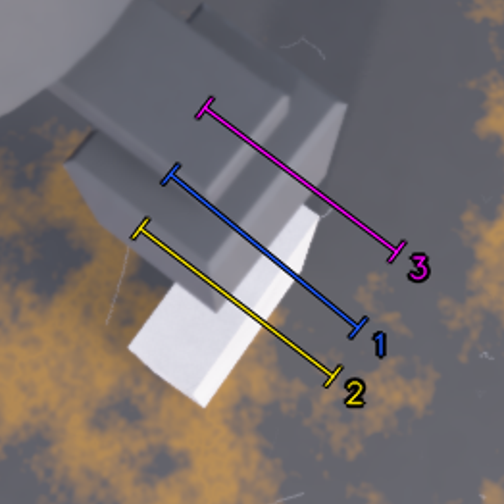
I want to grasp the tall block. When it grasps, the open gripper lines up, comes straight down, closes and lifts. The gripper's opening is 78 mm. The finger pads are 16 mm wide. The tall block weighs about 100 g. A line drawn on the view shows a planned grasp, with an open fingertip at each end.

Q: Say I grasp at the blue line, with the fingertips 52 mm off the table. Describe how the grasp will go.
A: It's held firmly, and lifts cleanly.
